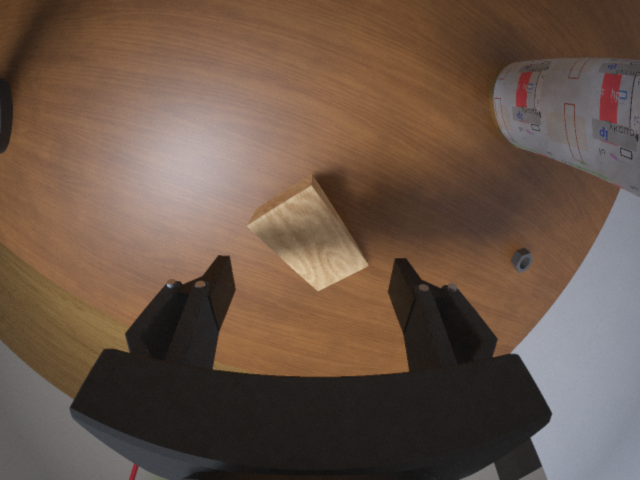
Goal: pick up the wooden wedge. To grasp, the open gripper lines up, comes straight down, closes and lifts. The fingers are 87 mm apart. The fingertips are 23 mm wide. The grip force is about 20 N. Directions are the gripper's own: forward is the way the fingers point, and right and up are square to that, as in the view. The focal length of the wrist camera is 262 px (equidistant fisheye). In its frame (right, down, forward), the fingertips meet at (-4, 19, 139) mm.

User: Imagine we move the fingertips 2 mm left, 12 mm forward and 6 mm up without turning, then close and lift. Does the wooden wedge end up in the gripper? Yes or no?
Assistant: No
